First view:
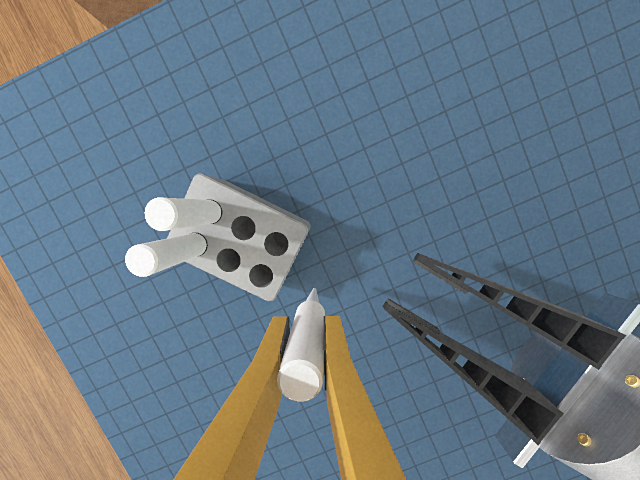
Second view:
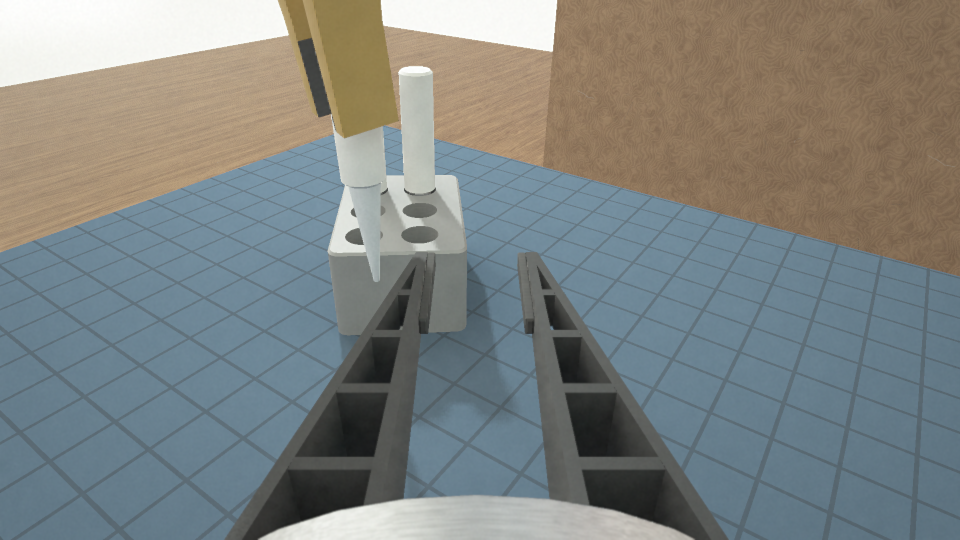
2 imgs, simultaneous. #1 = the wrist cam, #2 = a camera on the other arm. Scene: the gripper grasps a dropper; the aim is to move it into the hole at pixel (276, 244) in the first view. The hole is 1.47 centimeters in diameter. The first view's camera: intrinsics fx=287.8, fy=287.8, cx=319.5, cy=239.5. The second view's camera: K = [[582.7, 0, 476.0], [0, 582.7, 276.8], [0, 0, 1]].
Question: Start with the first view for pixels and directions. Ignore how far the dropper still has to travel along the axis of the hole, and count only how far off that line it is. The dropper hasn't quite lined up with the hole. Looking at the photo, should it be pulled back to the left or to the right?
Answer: It should be pulled back to the left.
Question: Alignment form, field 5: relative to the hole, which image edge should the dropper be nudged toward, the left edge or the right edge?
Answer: Left edge
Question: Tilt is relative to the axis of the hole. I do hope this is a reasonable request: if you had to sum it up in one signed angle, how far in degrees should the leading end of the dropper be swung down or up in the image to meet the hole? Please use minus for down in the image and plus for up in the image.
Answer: -2°
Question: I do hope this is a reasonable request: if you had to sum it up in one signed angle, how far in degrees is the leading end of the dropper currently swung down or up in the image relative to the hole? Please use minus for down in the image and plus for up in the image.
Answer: +2°
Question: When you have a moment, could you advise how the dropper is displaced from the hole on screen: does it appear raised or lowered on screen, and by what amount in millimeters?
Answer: Lowered, 28 mm
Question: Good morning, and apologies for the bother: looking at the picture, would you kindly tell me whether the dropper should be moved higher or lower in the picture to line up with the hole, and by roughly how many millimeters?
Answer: Higher, by 28 mm
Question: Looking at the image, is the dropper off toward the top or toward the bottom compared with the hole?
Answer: It's off toward the bottom of the image.
